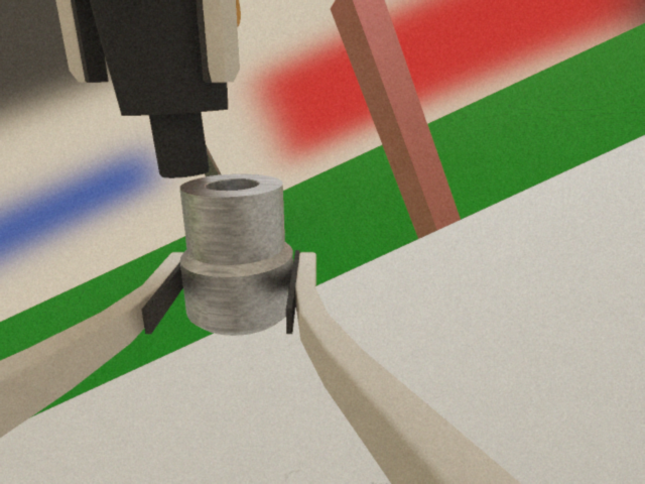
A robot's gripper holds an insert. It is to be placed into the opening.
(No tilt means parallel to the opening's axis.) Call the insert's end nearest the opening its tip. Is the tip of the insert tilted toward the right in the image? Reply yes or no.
yes
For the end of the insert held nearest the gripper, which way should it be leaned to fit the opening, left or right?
right
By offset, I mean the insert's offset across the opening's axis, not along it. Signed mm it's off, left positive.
8.5 mm
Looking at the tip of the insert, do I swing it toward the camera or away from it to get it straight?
Away
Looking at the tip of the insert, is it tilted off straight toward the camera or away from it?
Toward
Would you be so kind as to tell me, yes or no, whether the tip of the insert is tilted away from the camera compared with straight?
No
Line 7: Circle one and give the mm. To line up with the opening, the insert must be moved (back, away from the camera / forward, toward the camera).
Forward, toward the camera, 5.8 mm
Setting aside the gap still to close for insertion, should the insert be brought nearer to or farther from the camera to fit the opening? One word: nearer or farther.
nearer
